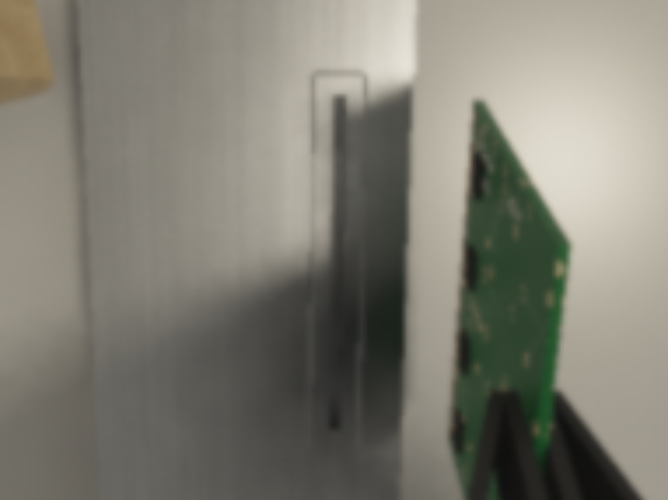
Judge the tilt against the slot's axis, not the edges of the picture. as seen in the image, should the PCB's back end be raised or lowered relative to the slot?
it should be raised.

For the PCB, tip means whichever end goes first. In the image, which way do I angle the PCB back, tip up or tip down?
Tip down

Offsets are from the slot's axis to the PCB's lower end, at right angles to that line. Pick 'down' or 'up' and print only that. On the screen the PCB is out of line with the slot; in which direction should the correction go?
down

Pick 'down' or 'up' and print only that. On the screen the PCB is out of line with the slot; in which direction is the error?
up

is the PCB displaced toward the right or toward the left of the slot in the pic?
toward the right
